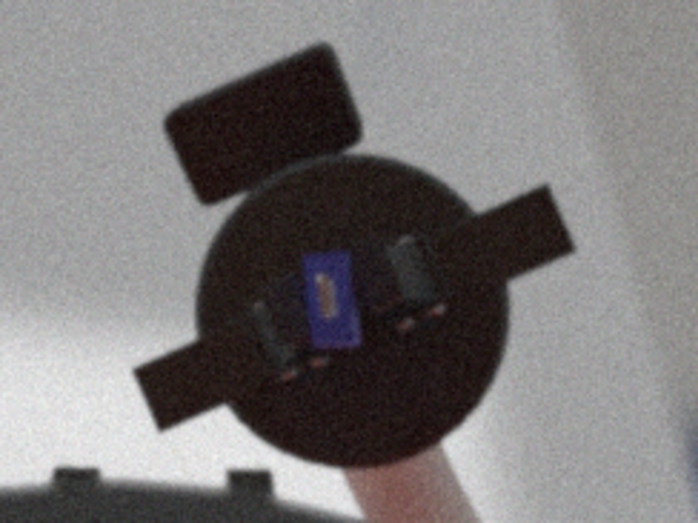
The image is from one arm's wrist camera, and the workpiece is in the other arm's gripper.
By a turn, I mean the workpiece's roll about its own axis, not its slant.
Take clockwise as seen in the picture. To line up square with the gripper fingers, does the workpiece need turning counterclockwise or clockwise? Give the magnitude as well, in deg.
Counterclockwise, 17°

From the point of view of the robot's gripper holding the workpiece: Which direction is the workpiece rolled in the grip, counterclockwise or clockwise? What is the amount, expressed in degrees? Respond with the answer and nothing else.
Counterclockwise, 17°

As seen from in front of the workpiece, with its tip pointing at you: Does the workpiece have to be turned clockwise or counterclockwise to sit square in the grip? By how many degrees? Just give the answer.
Counterclockwise, 17°

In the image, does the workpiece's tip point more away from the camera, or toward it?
Toward

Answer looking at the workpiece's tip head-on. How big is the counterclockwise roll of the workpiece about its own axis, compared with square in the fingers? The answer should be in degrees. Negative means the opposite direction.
-17
